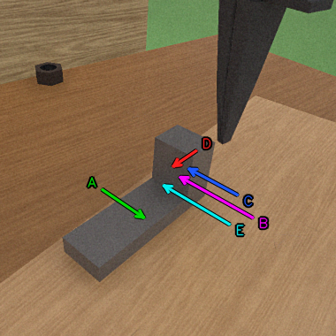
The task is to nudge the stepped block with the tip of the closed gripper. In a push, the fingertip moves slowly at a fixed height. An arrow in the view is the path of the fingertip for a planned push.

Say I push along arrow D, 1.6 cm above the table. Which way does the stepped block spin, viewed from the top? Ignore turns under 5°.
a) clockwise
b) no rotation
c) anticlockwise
b
